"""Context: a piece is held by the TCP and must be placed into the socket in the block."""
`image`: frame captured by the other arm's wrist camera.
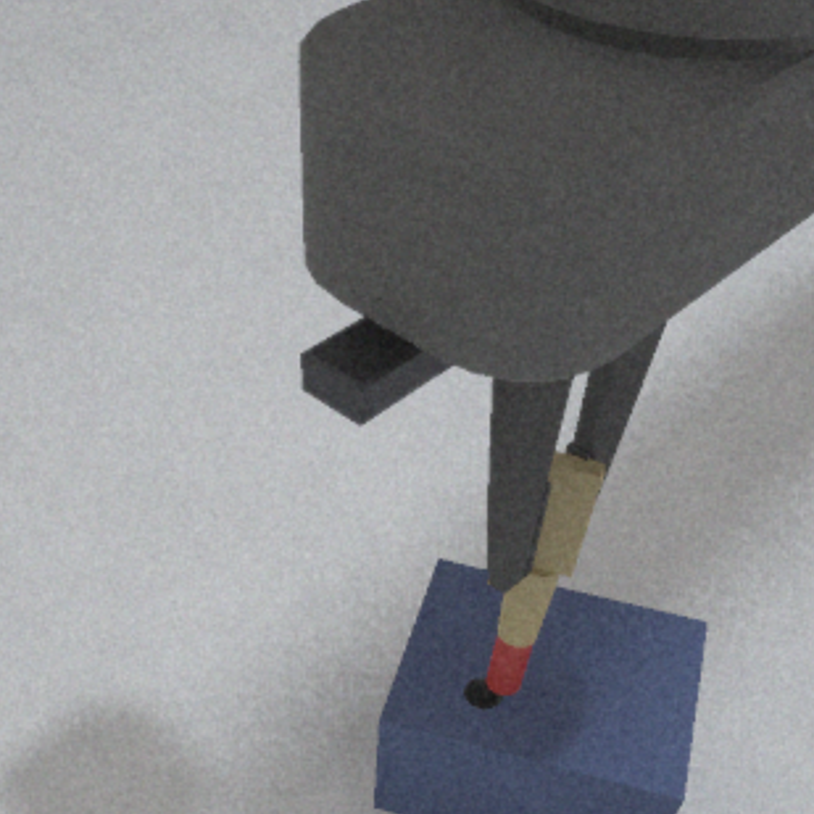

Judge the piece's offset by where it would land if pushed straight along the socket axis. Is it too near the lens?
No
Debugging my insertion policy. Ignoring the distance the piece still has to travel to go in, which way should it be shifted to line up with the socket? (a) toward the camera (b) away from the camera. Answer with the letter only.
a
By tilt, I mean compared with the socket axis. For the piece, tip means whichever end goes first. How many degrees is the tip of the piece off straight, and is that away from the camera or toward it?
10°, toward the camera
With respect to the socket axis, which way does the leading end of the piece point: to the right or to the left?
Left
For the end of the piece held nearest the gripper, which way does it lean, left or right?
right
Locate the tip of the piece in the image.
(502, 683)
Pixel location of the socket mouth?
(483, 693)
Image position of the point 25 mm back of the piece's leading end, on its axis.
(526, 599)
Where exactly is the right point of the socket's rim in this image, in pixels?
(500, 697)
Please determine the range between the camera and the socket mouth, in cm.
22.6 cm
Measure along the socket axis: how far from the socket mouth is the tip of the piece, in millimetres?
3 mm
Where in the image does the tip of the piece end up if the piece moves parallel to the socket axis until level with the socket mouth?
(500, 692)
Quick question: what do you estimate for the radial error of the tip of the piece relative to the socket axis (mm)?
4 mm
